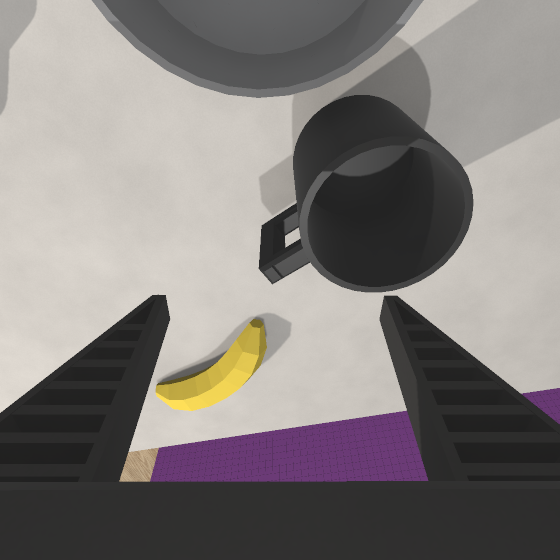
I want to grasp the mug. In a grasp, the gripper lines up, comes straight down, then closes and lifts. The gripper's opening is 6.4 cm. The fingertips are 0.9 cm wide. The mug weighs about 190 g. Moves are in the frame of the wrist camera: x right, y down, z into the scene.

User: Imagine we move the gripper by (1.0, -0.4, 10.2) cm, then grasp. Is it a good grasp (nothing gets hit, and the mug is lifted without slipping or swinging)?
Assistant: No.

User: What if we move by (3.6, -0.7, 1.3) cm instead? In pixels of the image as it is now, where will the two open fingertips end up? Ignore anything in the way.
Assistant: (287, 281) and (479, 282)

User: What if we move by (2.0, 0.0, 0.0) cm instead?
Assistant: (236, 307) and (449, 307)
